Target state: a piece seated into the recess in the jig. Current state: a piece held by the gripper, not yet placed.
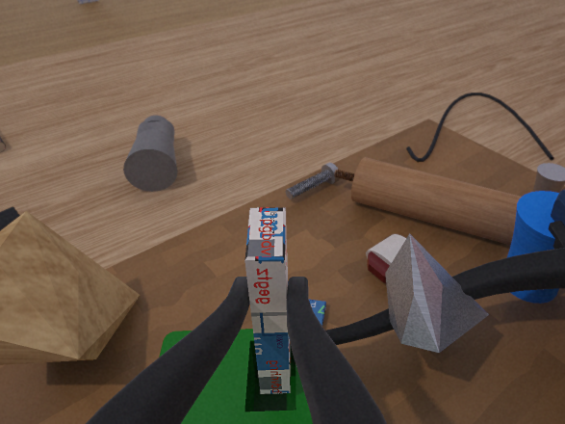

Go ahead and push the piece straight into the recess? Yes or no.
Yes. It's lined up and straight, so guide it straight in.

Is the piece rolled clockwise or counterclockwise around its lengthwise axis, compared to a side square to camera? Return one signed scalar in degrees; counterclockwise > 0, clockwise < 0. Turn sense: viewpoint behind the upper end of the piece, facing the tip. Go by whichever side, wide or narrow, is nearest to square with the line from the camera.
-5
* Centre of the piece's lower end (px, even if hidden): (276, 367)
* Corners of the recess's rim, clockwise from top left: (250, 340), (295, 339), (296, 410), (244, 411)
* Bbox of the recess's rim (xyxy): [244, 339, 296, 411]
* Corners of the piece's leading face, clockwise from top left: (264, 344), (288, 343), (288, 392), (262, 393)
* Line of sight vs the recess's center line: 31°
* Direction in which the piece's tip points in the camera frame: [0.00, 0.78, 0.62]
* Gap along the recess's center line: 0.0030 m
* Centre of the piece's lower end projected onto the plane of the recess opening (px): (276, 371)
